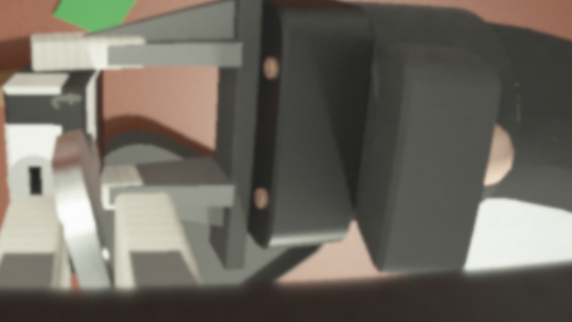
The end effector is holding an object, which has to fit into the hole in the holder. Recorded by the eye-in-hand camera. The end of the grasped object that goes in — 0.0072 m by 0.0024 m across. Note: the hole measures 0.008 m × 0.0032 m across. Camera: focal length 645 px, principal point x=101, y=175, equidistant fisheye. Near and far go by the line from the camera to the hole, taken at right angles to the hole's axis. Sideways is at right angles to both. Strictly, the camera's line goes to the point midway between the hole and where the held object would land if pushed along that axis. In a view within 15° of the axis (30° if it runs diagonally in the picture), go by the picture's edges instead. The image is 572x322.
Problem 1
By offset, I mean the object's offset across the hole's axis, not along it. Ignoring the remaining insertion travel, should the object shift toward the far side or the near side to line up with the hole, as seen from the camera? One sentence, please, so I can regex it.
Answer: It should shift toward the far side.

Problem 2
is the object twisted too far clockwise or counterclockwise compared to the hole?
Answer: counterclockwise

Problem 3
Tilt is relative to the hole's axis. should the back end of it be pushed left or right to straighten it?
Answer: left

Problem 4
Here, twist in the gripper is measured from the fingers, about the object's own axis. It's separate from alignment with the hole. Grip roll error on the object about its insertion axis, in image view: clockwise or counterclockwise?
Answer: counterclockwise

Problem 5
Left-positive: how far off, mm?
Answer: -7.5 mm

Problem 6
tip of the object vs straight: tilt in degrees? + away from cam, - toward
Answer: +8°
